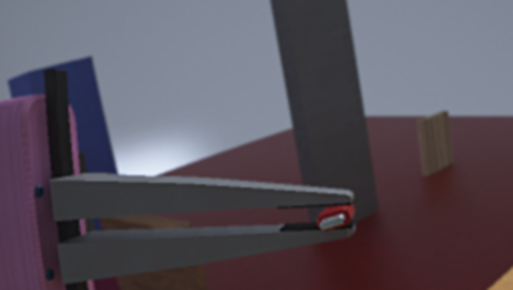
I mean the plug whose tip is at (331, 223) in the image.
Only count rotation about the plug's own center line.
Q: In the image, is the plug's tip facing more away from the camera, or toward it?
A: toward

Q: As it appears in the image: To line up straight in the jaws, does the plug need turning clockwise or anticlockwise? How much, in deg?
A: clockwise, 14°
